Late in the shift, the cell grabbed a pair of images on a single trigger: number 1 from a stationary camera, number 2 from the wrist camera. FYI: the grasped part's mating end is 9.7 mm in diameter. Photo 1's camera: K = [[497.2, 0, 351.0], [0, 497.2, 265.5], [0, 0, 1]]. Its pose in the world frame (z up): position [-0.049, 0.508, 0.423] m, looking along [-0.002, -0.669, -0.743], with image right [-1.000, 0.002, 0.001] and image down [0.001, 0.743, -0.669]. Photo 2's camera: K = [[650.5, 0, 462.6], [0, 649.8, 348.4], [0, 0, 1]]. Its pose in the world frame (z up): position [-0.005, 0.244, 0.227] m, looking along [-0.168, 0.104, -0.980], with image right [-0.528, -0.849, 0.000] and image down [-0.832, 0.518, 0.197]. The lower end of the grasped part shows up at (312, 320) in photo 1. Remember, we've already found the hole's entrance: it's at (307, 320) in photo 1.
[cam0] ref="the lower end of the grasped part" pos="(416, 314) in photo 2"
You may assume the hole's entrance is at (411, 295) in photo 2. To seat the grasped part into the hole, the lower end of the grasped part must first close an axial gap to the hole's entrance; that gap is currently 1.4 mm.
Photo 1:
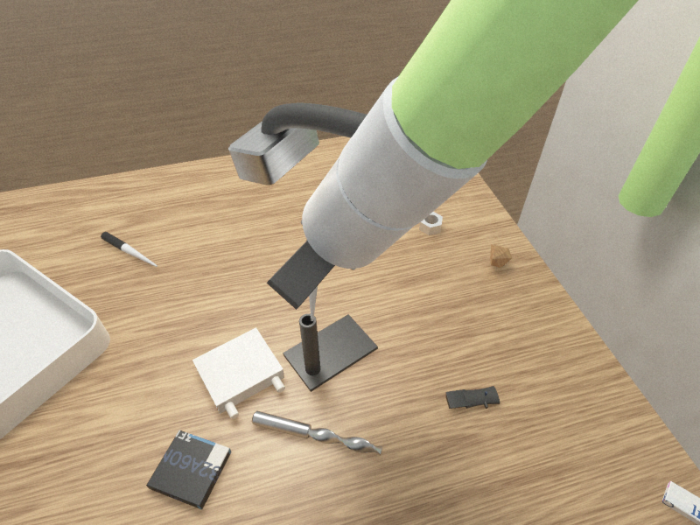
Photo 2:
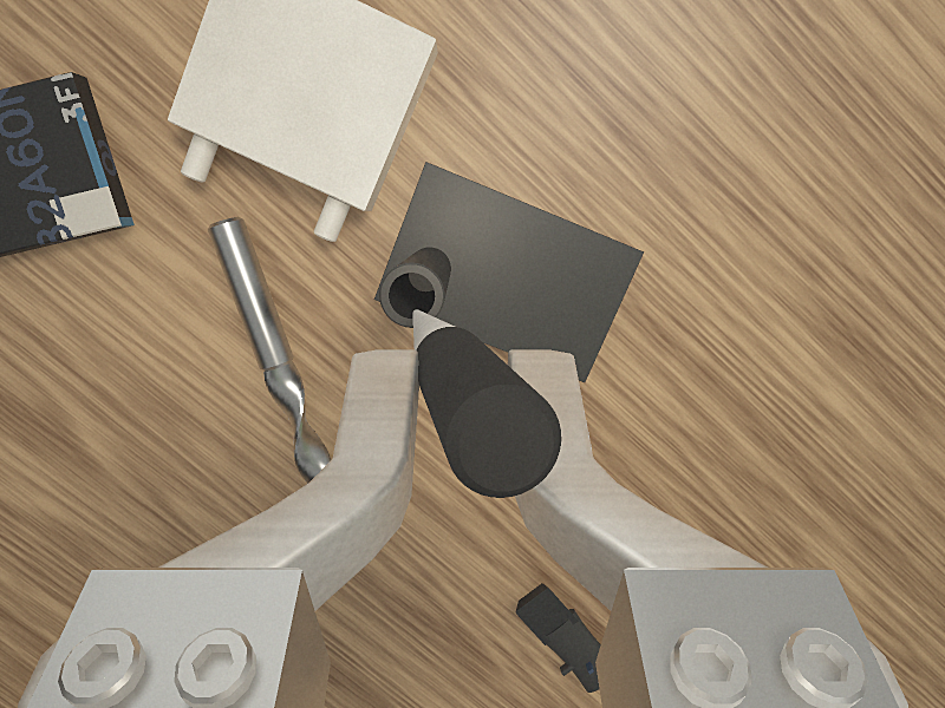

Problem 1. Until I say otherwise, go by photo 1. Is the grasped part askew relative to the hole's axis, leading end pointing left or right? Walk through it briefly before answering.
Leading end at (312, 320)
30 mm back along its center line: (312, 294)
If it were straight, that would be at (310, 298)
The difference has a component of 3.2 px right
At about 1.27 px/mm, that's 3.2 / 1.27 = 2.5 mm
Its tail end leans asin(2.5 / 30) = 5° that way, so its leading end points left
Answer: Left
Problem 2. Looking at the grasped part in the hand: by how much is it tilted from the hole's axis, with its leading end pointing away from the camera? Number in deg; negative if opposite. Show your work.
If it were straight, the grasped part would be seen about 36° from end-on
It's seen about 44° from end-on
Its tail end leans 44 - 36 = 8° farther from the camera, so its leading end points closer to the camera
Answer: -8
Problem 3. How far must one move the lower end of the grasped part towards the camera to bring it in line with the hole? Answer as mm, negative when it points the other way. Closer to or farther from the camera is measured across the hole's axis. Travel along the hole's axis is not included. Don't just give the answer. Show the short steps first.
Leading end at (312, 320), hole at (307, 320)
Gap along the axis ≈ 1.4 mm
Pushed straight in, it lands at (312, 321)
Its miss has a component of 1.5 px closer to the camera
Scale that way ≈ 0.97 px/mm
Offset = 1.5 / 0.97 = 1.5 mm
Answer: -1.5
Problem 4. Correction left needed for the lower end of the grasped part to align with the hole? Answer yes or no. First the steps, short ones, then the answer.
Leading end at (312, 320), hole at (307, 320)
Gap along the axis ≈ 1.4 mm
Pushed straight in, it lands at (312, 321)
Its miss has a component of 4.5 px right
Scale that way ≈ 1.2 px/mm
Offset = 4.5 / 1.2 = 3.8 mm
Answer: Yes
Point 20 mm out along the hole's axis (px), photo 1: (306, 305)
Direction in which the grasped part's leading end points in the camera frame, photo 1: [-0.07, 0.77, 0.64]
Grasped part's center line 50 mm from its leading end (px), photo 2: (445, 356)
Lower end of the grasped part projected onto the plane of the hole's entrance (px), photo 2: (417, 313)
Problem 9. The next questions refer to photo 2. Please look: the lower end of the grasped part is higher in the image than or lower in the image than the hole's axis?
Lower
